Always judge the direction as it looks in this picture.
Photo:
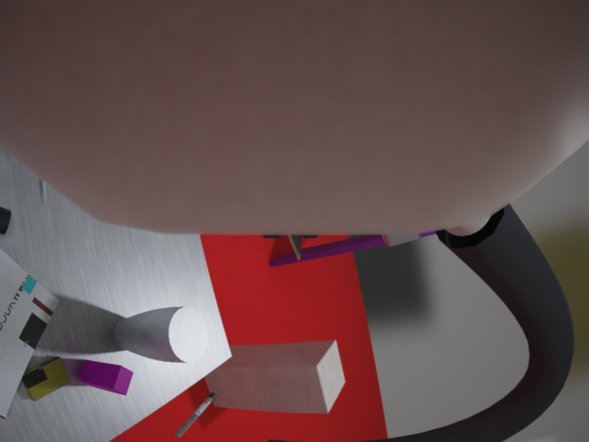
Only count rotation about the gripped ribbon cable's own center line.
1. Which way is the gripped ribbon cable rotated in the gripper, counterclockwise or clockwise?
counterclockwise

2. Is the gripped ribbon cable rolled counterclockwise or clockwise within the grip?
counterclockwise
